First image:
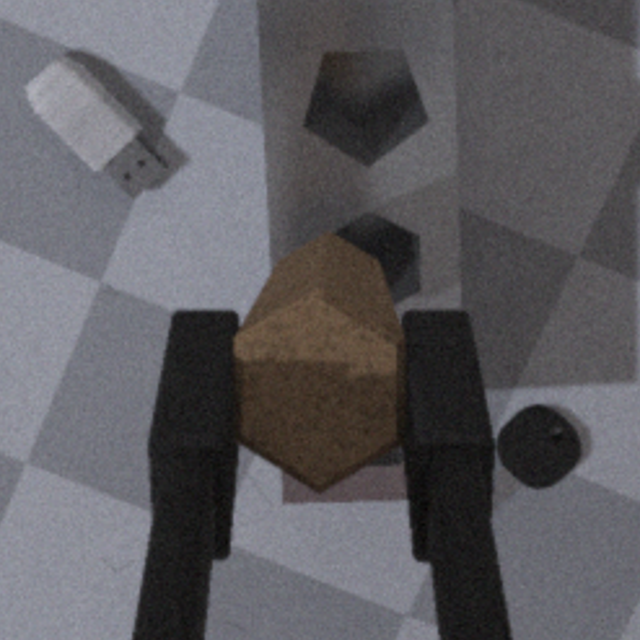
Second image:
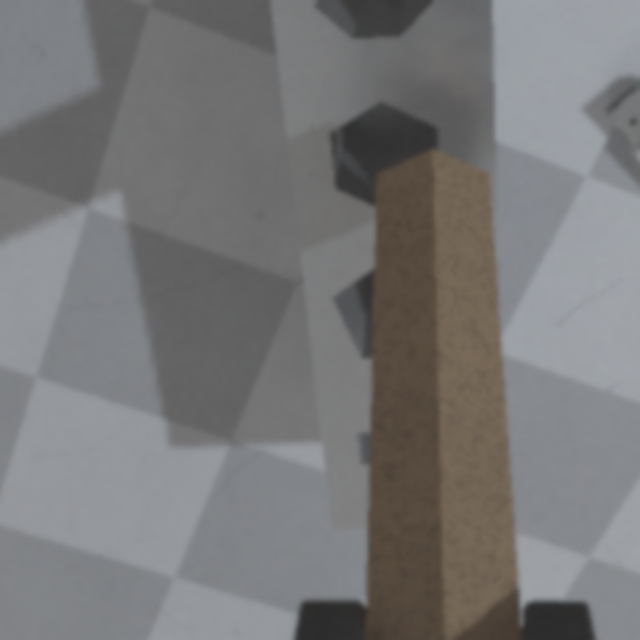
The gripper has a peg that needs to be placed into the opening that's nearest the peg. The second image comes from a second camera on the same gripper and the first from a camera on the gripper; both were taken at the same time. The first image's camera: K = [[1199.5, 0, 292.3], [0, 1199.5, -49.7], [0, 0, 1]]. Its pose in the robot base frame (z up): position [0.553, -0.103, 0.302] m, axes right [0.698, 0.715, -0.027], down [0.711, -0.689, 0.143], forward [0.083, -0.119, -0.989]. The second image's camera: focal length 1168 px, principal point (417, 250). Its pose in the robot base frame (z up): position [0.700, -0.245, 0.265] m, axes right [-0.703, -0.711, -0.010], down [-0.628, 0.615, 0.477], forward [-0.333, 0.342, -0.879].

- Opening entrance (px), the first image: (371, 264)
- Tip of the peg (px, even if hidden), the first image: (328, 290)
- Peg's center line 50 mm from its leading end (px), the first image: (325, 324)
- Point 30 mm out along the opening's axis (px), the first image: (377, 325)
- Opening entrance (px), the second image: (385, 158)
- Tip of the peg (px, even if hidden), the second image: (433, 192)
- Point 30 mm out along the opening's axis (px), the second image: (379, 226)
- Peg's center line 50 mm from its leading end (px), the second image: (437, 403)
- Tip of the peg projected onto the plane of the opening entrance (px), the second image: (432, 161)
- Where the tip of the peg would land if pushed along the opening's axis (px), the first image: (328, 261)

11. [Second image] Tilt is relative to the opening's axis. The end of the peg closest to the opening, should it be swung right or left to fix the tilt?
It should be swung right.

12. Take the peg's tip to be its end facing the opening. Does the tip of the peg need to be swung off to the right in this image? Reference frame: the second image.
Yes.

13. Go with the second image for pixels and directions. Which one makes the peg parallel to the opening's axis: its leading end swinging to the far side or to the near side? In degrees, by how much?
Far side, 18°

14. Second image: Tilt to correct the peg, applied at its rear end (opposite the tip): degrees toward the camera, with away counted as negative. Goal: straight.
18°

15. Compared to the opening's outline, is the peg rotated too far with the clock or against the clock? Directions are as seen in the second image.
with

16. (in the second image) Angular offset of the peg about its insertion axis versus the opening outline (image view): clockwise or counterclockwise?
clockwise
